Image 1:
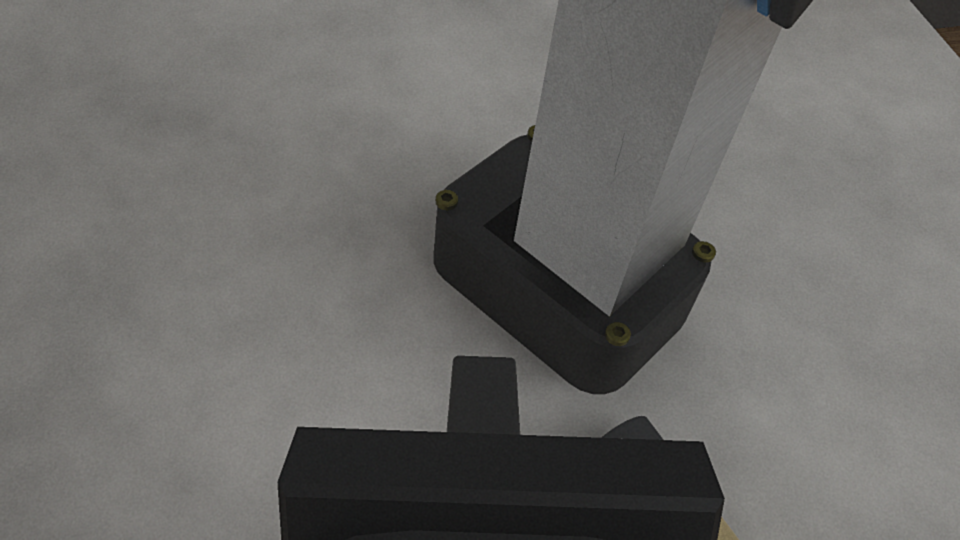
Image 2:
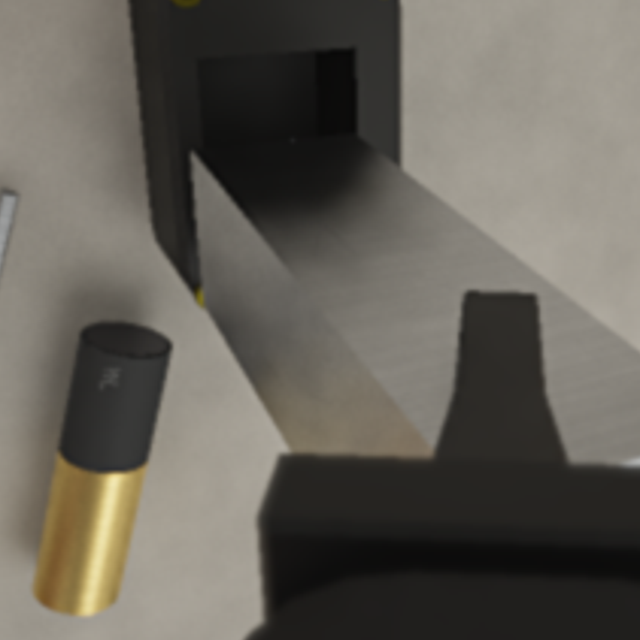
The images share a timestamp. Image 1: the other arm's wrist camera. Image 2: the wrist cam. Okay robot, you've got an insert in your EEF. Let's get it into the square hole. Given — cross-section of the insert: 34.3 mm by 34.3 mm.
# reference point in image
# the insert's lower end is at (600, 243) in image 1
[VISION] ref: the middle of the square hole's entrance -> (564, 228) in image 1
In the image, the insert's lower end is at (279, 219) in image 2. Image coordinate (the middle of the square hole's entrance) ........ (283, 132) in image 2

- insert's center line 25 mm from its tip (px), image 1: (618, 184)
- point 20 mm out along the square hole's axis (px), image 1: (576, 183)
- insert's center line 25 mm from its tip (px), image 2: (318, 263)
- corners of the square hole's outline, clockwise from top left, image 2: (196, 58), (356, 47), (359, 197), (208, 219)
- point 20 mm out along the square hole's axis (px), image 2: (315, 158)
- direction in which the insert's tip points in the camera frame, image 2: [-0.47, -0.38, 0.80]
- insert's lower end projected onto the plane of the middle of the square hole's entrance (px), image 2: (262, 202)
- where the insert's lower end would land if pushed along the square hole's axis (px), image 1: (592, 268)
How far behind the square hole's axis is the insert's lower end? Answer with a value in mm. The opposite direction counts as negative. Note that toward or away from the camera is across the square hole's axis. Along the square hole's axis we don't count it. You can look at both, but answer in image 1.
-11.9
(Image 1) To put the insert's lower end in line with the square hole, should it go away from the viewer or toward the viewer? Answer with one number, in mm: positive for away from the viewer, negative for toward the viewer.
11.9
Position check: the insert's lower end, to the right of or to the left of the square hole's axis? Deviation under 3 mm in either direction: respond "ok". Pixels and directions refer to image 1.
right
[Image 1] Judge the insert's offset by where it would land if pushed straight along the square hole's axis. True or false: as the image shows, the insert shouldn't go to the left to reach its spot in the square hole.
False
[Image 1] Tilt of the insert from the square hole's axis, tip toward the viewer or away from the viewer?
away
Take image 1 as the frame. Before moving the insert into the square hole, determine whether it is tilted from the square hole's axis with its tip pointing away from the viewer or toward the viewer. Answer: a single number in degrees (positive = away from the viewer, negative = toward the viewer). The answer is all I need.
1.8
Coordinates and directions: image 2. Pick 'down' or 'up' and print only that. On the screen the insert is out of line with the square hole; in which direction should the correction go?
up
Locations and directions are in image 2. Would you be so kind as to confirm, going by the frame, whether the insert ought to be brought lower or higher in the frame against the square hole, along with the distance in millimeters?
Higher, 15.0 mm
